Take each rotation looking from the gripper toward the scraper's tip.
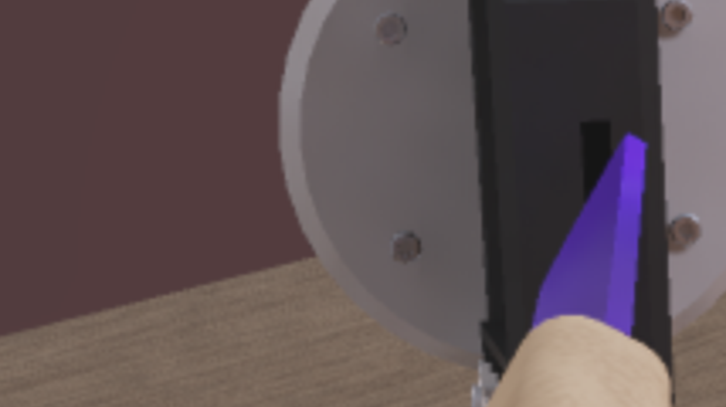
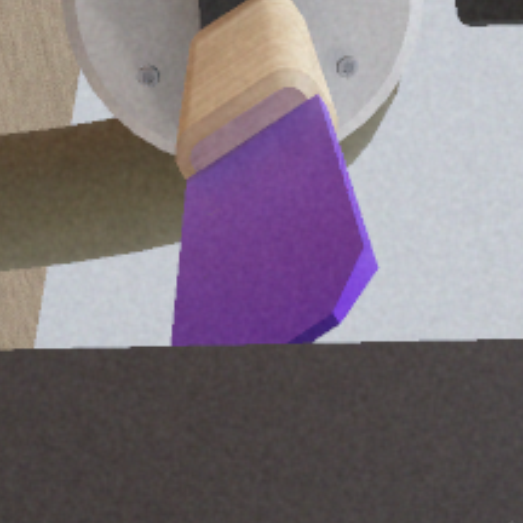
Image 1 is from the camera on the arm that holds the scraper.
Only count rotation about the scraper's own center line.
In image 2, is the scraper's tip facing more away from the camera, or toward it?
toward
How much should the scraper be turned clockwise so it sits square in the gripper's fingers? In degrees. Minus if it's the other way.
-31
